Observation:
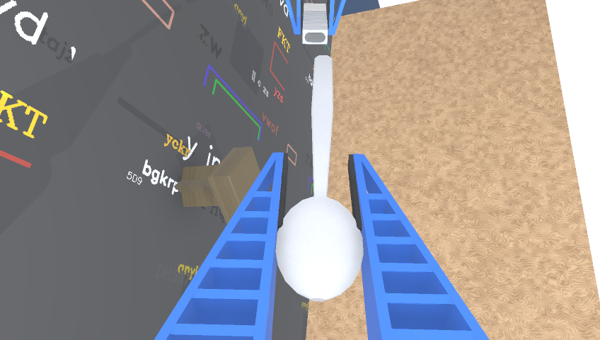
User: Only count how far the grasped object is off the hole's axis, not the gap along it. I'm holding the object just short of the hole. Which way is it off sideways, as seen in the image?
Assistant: Right.
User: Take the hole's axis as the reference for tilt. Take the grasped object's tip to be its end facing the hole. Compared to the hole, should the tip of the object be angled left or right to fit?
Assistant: Left.
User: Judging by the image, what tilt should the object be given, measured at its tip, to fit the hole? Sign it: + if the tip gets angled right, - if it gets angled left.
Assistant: -2°
